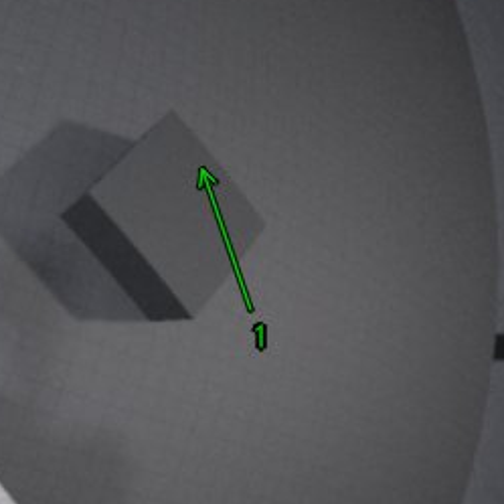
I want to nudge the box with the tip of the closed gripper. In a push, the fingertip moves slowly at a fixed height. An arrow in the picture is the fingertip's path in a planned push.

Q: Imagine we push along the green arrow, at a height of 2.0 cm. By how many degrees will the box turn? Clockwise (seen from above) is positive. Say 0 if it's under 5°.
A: -42
